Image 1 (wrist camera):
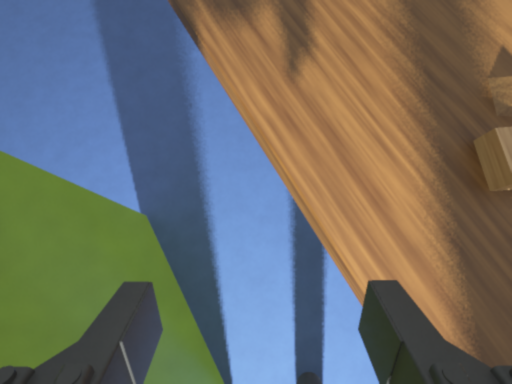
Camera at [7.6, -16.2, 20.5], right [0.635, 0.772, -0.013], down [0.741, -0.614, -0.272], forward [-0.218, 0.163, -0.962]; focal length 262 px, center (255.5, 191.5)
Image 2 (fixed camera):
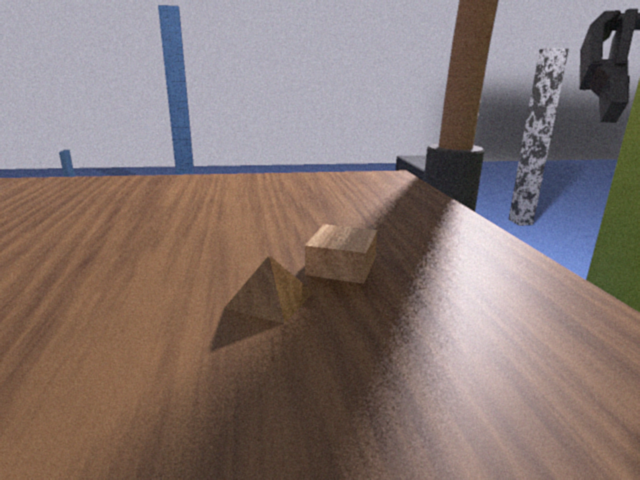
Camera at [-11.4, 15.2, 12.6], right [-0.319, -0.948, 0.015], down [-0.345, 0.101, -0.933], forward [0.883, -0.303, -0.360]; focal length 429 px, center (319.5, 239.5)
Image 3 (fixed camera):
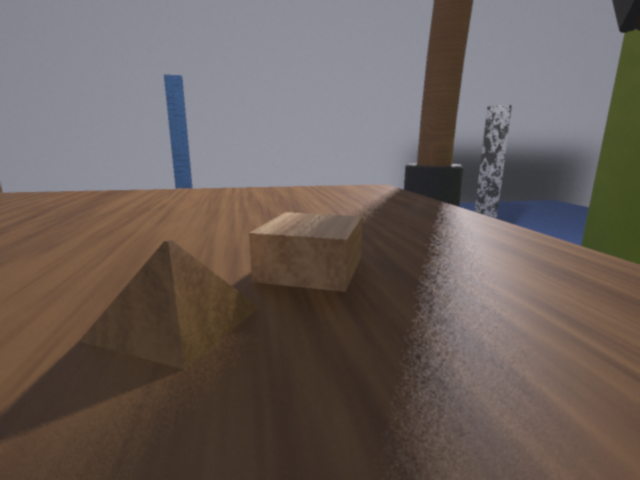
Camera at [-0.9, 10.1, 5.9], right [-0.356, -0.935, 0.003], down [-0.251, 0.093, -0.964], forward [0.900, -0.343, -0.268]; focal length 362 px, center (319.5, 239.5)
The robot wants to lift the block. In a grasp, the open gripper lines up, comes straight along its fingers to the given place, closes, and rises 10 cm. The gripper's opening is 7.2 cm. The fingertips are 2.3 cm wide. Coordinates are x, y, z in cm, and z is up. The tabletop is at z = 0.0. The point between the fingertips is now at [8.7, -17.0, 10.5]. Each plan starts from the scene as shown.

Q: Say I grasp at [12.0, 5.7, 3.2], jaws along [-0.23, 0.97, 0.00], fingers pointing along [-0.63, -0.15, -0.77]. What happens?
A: The fingers miss it, and close on air.

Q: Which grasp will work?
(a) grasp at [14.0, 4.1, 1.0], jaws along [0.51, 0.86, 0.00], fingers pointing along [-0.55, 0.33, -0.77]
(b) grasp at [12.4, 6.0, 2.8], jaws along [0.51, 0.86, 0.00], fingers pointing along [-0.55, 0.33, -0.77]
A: (a)

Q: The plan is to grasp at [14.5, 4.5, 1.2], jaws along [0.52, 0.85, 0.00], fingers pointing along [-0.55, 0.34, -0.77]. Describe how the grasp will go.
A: It's held firmly, and lifts cleanly.

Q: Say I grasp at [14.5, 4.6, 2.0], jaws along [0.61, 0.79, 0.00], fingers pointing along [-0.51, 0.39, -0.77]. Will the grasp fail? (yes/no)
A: no

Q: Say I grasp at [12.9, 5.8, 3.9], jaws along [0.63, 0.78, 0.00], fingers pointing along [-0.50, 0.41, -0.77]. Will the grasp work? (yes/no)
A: no

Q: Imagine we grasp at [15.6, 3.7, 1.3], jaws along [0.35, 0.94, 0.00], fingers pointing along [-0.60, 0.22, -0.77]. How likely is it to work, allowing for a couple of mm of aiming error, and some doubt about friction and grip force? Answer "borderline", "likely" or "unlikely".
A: likely

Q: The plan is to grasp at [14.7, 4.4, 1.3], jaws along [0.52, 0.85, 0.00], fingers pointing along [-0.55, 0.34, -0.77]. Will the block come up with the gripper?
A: Yes

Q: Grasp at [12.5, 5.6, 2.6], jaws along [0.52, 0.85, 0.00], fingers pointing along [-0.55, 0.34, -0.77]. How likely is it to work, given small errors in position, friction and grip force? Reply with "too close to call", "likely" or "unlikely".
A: too close to call

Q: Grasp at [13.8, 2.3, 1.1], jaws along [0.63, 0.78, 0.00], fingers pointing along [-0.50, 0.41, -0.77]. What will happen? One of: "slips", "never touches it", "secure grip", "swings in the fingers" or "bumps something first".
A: bumps something first
